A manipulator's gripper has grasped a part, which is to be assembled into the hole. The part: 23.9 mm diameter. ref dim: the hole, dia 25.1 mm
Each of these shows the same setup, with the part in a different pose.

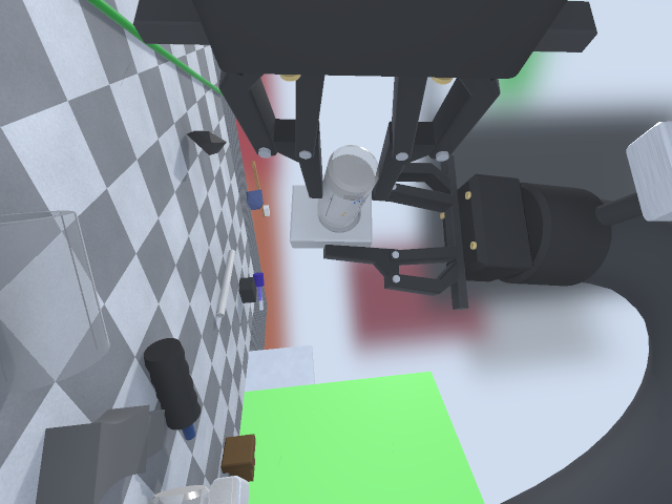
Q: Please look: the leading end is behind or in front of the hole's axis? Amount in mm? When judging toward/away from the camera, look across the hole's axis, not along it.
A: 1 mm in front

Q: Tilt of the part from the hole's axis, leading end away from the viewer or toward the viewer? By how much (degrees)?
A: 0 deg

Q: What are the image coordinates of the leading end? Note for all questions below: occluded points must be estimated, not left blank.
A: (336, 209)

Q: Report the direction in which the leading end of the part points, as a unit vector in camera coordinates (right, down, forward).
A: [-0.16, 0.27, 0.95]

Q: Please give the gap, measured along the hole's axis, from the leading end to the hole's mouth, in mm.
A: 6

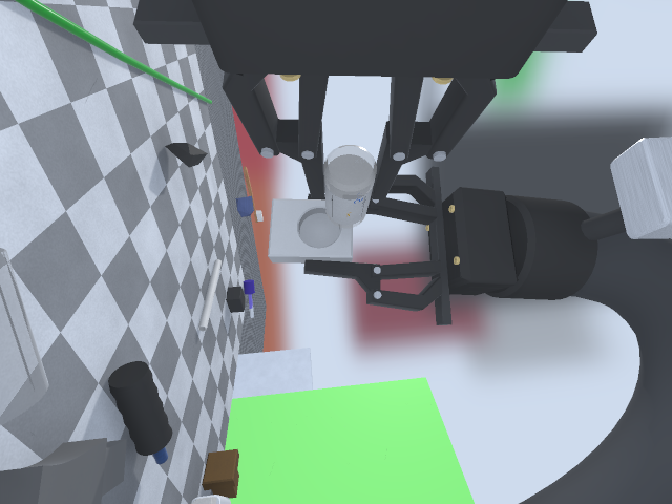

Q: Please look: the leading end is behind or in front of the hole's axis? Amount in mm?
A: 9 mm behind

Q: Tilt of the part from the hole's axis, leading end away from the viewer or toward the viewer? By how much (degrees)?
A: 0 deg

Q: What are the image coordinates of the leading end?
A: (346, 210)

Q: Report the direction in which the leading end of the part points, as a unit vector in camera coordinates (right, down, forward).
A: [-0.01, 0.28, 0.96]

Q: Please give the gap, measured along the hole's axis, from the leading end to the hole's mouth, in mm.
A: 4

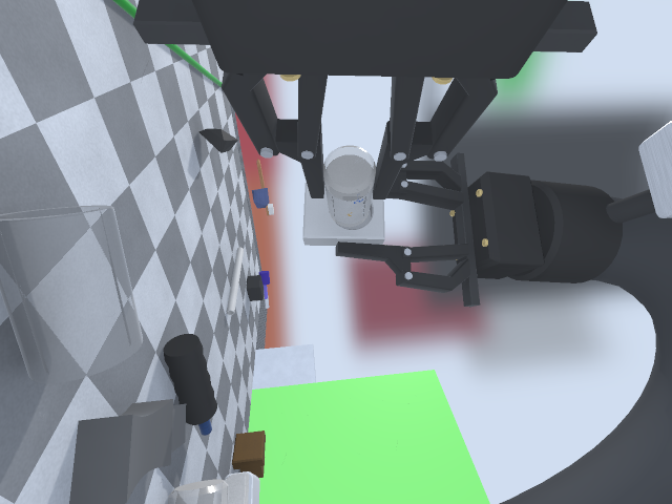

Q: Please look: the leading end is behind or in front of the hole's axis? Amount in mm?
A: 3 mm in front

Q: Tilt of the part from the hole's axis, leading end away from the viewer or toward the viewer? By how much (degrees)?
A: 2 deg away

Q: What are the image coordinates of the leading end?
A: (349, 209)

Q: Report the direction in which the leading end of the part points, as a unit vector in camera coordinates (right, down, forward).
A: [0.04, 0.25, 0.97]

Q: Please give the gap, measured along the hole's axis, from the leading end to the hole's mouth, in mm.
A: 6

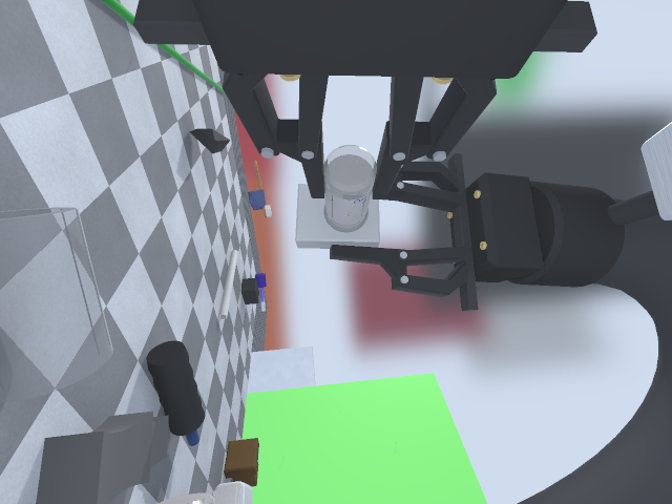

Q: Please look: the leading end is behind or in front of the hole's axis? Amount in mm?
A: 0 mm

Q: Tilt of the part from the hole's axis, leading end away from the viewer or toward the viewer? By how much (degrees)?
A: 0 deg

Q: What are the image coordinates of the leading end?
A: (346, 210)

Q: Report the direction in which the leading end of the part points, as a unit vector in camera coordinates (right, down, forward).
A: [-0.01, 0.28, 0.96]

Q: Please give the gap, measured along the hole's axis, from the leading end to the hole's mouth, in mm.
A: 1

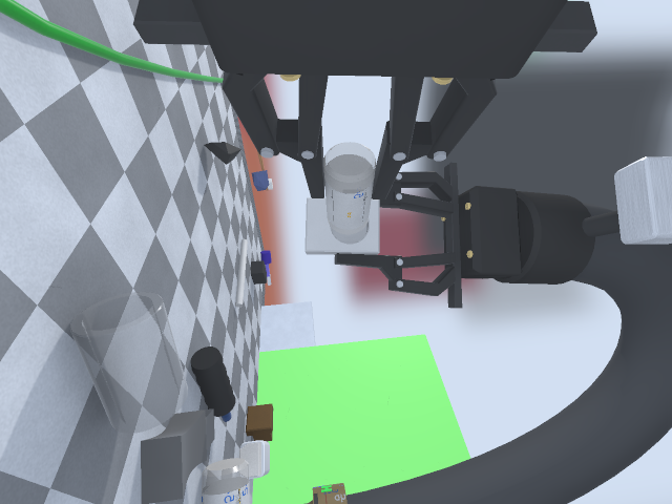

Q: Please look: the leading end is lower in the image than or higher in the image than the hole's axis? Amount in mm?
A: 2 mm lower

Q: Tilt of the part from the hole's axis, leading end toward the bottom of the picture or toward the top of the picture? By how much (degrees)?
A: 19 deg down

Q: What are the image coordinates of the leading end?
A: (347, 218)

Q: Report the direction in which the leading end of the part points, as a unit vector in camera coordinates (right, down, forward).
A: [0.01, 0.45, 0.89]

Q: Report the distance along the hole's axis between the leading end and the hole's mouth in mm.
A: Hard to tell when looking along the axis: roughly 20 to 43 mm. A side view would help.

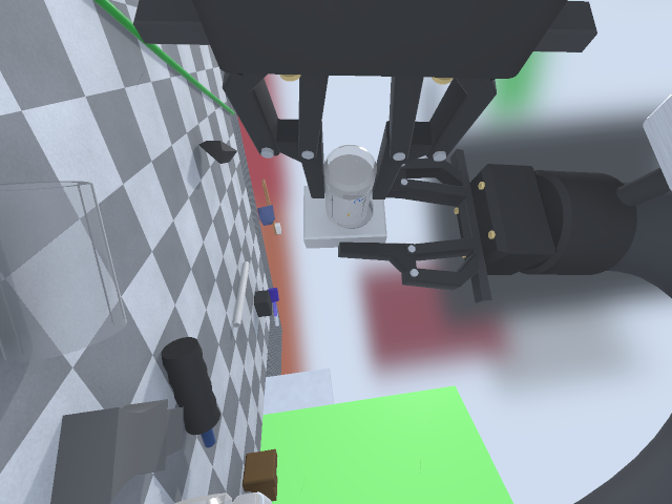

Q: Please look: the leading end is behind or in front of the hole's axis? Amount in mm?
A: 3 mm in front

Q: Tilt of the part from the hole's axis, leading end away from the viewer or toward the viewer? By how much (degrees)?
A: 4 deg away

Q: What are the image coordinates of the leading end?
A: (346, 210)

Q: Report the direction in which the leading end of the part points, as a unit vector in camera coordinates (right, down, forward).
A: [-0.01, 0.28, 0.96]

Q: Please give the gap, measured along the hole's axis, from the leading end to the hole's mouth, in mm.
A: 3

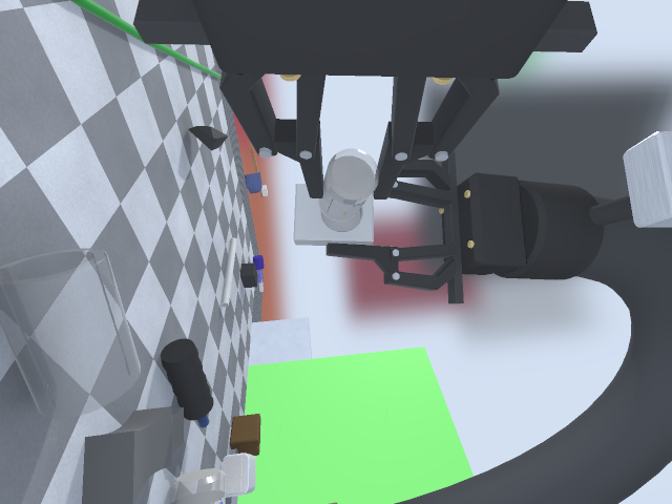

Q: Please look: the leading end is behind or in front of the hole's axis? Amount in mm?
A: 2 mm behind

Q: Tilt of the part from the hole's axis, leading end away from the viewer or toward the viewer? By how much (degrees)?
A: 3 deg away

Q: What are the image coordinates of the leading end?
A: (338, 203)

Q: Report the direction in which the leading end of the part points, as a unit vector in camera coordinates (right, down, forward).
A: [-0.13, 0.12, 0.98]

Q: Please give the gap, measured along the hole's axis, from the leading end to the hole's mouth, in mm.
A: 10

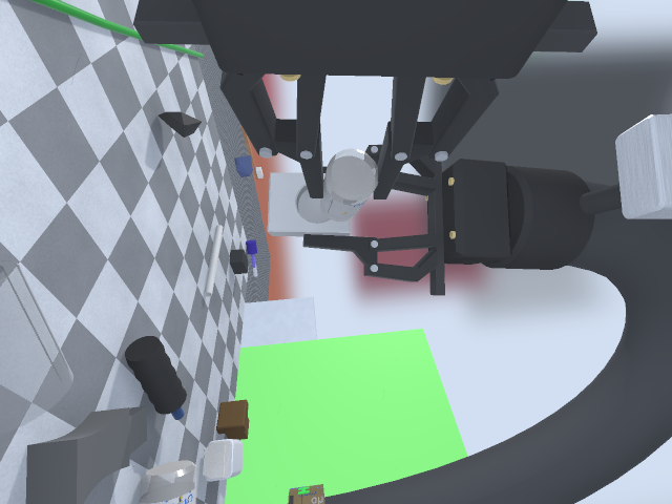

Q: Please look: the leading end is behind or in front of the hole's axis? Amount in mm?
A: 2 mm in front

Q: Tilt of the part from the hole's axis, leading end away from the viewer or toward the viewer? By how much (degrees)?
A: 1 deg away

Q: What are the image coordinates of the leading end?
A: (339, 202)

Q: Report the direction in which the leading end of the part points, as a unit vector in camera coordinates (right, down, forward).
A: [-0.11, 0.12, 0.99]

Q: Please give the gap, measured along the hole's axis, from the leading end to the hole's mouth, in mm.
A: 1
